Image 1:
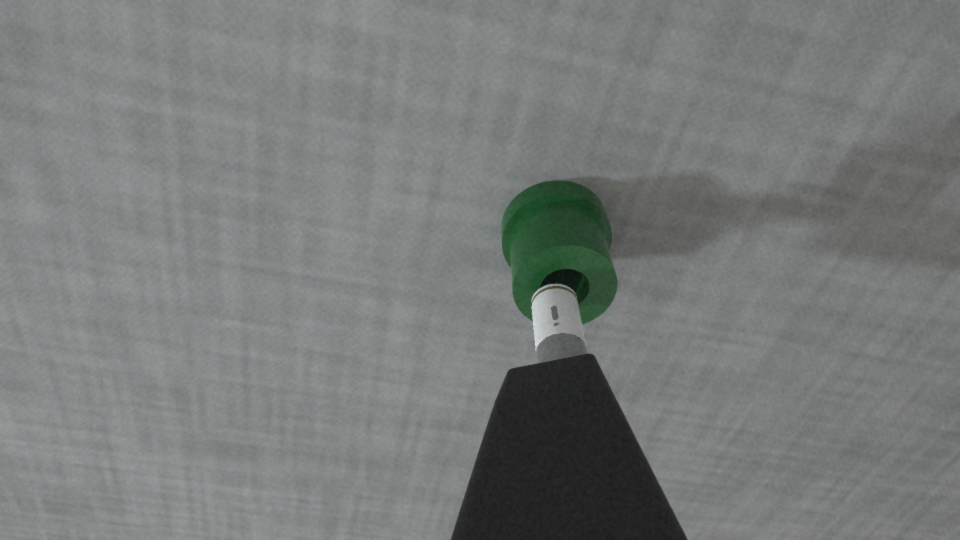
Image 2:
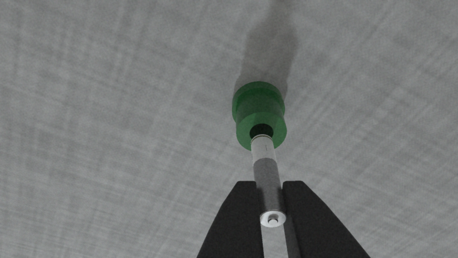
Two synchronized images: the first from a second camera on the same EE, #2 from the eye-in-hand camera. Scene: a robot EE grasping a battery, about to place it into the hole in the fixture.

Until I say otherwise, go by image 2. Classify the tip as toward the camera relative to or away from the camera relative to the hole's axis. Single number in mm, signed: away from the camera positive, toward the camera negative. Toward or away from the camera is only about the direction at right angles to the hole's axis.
+2.8

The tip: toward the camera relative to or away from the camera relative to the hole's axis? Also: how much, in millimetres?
Away, 2.8 mm

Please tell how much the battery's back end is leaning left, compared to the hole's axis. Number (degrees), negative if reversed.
0
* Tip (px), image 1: x=553, y=300
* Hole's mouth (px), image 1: x=564, y=288
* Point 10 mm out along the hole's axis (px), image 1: x=569, y=316
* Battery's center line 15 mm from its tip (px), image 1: x=560, y=345
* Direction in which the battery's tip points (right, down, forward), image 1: [0.00, -0.59, 0.80]
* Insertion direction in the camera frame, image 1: [0.00, -0.59, 0.81]
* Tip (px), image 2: x=261, y=142
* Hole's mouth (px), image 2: x=261, y=133
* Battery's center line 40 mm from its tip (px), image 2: x=271, y=210
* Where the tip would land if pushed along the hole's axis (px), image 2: x=261, y=137
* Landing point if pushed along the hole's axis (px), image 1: x=552, y=291
